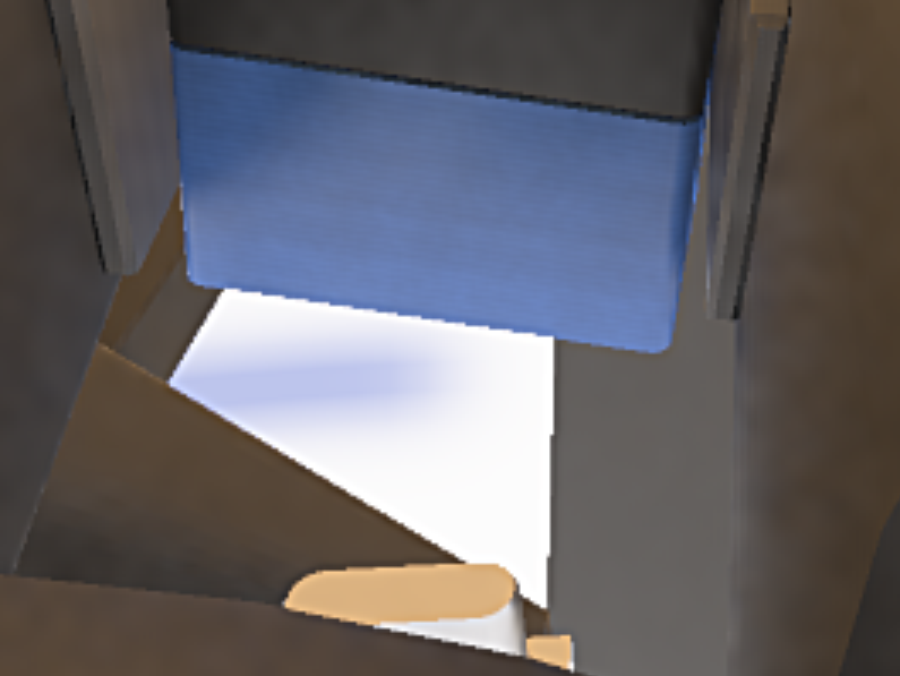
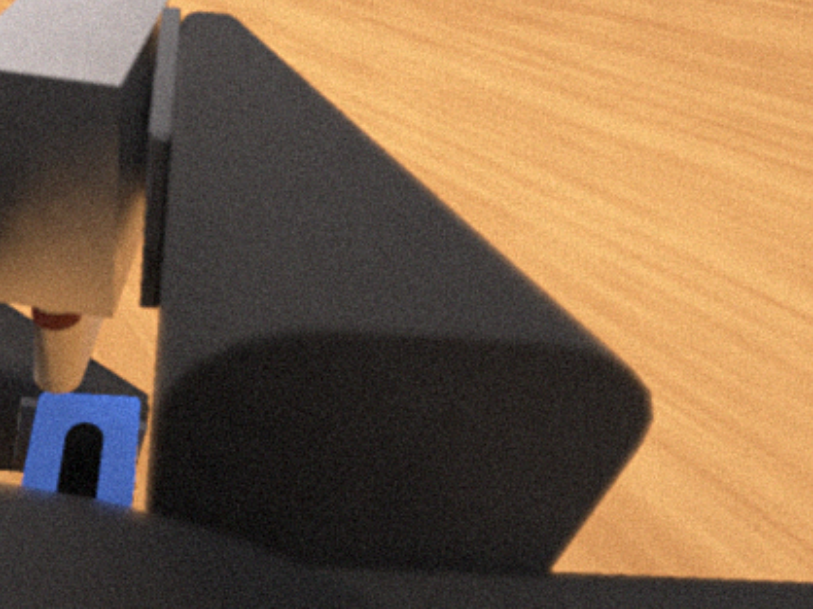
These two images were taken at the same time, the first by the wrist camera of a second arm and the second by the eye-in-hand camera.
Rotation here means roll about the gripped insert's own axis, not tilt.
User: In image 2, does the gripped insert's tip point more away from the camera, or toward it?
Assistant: Away
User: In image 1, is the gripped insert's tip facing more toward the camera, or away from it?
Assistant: Toward
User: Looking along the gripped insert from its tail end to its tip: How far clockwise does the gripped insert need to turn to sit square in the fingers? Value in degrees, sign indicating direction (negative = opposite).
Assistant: -8
